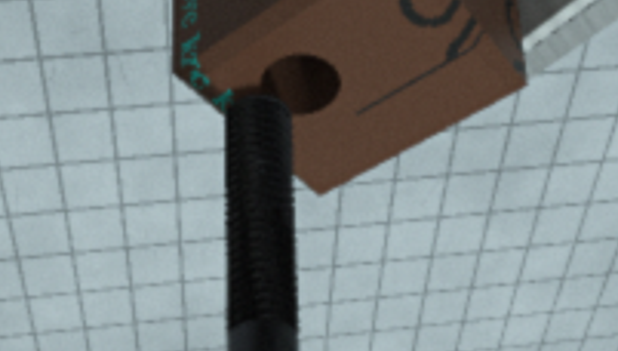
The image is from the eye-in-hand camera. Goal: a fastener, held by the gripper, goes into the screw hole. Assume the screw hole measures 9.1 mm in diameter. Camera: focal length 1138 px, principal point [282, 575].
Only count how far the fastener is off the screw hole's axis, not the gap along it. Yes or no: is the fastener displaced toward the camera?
No
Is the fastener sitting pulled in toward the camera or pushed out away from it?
Pushed out away from the camera, 3 mm.
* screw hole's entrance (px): [300, 85]
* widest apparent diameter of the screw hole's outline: 81 px
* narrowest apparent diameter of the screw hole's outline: 61 px
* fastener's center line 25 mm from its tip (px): [262, 304]
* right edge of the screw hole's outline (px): [340, 84]
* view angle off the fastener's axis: 47.8°
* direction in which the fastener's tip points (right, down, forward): [-0.02, -0.94, 0.35]
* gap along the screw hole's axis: 1 mm
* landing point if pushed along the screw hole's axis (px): [258, 108]
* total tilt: 0.0°
